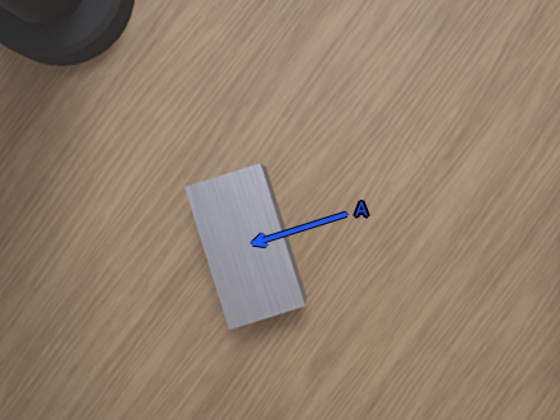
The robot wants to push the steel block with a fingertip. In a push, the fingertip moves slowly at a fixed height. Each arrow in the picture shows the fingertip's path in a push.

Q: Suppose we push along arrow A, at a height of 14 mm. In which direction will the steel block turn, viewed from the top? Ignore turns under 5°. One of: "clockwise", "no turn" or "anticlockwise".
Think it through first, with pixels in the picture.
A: The push goes from (345, 214) to (253, 243).
In the picture, it goes mostly left.
The center of mass is at (248, 244).
The push's line passes through the center of mass.
Pushing left, through the center of mass, slides it with almost no turn.
Answer: no turn
